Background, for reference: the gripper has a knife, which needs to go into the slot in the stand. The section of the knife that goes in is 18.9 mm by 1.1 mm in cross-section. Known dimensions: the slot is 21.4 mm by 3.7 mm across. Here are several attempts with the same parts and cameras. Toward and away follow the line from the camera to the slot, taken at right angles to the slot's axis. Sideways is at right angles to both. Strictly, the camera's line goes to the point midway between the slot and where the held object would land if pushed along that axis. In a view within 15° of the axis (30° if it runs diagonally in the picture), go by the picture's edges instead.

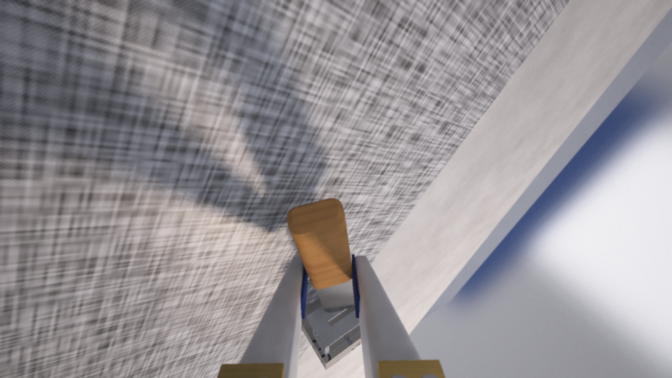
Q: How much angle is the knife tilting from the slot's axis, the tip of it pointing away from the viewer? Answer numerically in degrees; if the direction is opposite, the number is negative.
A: 4
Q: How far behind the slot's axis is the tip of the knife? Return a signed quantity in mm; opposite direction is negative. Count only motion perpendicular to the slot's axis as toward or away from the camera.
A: 1.0
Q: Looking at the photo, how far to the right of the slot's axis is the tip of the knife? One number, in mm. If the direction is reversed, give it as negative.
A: -2.0
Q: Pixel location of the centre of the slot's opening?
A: [343, 313]

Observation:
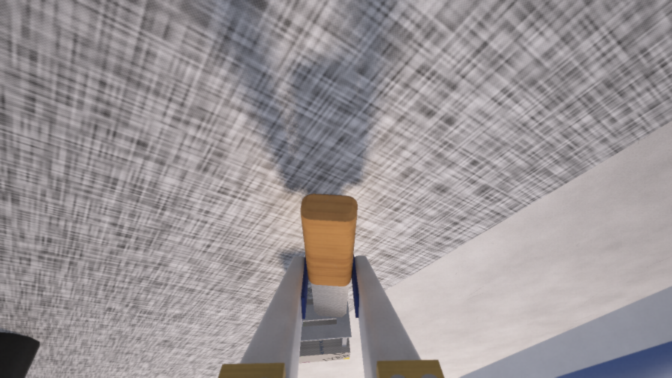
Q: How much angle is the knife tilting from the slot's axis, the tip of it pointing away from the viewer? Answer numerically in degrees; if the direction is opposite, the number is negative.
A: 0
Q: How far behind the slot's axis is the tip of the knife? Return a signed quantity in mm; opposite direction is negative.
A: -0.6
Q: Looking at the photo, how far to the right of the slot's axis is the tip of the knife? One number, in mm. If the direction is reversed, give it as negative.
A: 6.7
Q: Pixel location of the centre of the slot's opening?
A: [319, 322]

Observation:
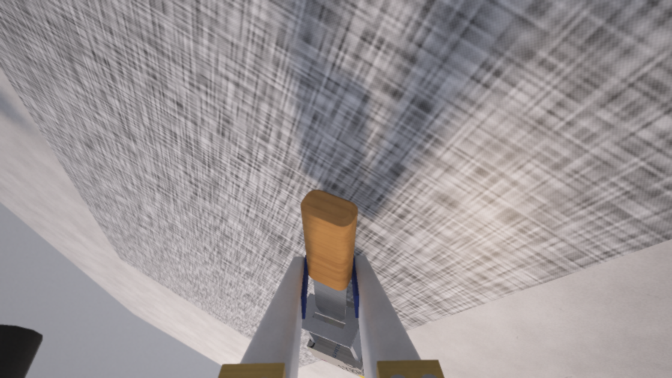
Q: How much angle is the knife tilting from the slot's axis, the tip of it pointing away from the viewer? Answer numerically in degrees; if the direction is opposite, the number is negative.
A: 12
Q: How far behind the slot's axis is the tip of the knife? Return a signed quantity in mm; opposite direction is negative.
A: 0.6
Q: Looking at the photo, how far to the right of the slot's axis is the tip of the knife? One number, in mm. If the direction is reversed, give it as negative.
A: 2.1
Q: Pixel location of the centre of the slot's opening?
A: [328, 320]

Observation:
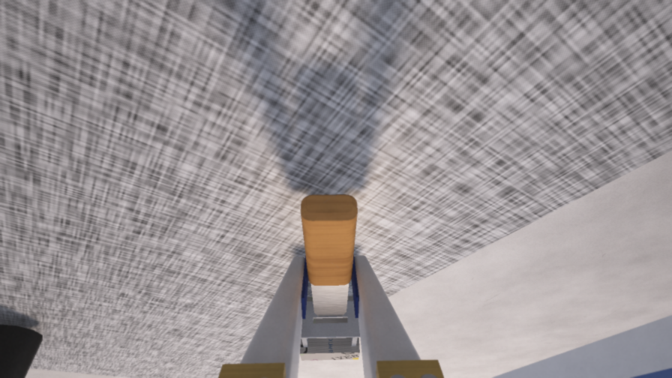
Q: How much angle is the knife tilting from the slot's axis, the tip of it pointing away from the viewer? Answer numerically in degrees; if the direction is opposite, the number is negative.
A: 0
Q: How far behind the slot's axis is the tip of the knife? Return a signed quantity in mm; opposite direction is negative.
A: 0.0
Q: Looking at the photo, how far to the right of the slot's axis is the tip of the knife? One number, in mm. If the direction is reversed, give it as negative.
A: 0.0
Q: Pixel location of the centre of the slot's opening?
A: [330, 320]

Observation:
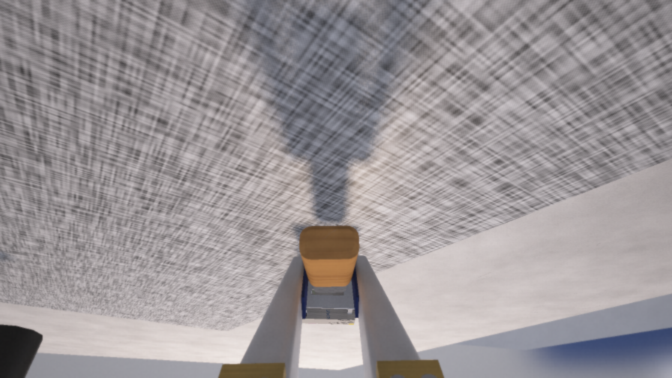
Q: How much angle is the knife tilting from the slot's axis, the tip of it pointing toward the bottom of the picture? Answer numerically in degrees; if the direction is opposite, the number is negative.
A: -7
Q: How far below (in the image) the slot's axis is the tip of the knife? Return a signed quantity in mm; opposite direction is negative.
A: 2.9
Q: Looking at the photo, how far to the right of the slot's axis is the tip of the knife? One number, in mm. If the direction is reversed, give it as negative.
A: 1.7
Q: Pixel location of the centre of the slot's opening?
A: [327, 292]

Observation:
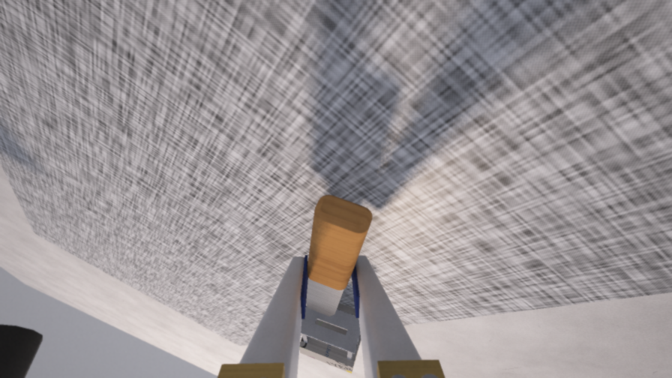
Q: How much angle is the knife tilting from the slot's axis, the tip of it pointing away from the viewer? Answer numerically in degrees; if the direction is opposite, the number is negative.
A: 3
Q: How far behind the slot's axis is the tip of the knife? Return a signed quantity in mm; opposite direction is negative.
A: 3.2
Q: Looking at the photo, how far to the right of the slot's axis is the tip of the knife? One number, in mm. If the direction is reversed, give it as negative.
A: -7.1
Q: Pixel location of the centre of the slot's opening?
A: [330, 326]
